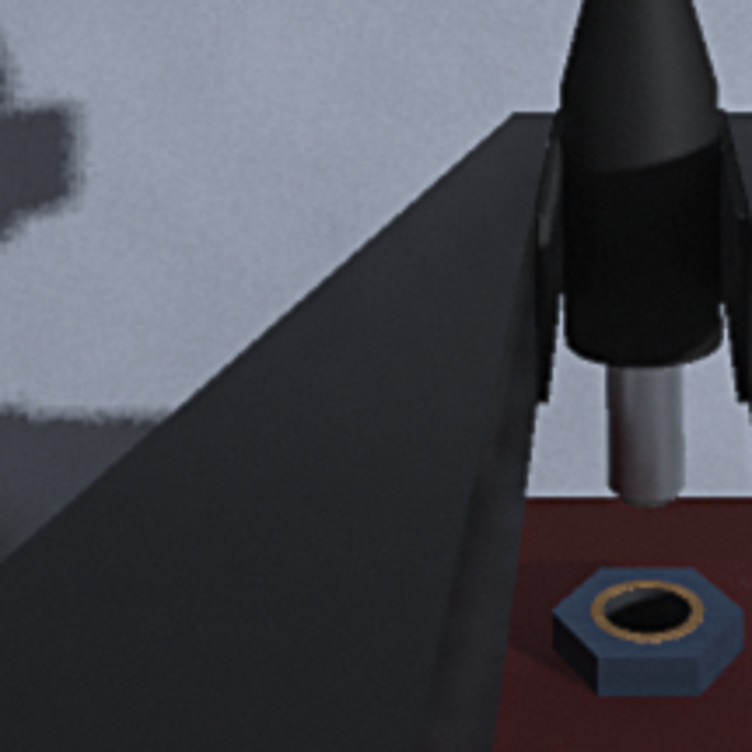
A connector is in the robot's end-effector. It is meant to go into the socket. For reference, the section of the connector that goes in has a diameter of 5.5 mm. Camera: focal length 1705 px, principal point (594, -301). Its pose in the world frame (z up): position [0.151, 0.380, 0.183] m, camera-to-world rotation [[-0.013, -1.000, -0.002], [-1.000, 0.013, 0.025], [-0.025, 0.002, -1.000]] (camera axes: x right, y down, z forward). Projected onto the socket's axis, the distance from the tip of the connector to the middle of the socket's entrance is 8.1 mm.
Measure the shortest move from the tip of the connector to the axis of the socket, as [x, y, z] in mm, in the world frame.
[0.0, 0.1, 0.0]

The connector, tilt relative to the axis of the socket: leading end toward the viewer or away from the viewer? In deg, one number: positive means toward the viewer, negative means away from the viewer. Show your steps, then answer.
If it were straight, the connector would be seen about 65° from end-on
It's seen about 65° from end-on
Its back end leans 65 - 65 = 0°
So: 0

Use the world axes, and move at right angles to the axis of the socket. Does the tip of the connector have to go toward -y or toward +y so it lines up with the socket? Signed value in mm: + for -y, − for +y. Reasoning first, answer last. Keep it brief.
Move to the right ≈ -0.1 mm, along [0.00, -1.00, 0.00]
Move away from the viewer ≈ 0.0 mm, along [0.00, 0.00, -1.00]
y: -0.1 × -1.0 + 0.0 × 0.0 = 0.1 mm
So: -0.1

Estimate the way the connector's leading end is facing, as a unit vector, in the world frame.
[-1.00, -0.01, 0.00]
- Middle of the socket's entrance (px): (647, 610)
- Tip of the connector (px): (646, 494)
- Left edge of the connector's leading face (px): (619, 494)
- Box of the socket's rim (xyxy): [603, 587, 691, 634]
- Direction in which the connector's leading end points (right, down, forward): [0.02, 1.00, 0.00]
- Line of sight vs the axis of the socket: 62°
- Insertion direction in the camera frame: [0.01, 1.00, 0.00]
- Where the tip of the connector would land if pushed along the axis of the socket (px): (648, 610)
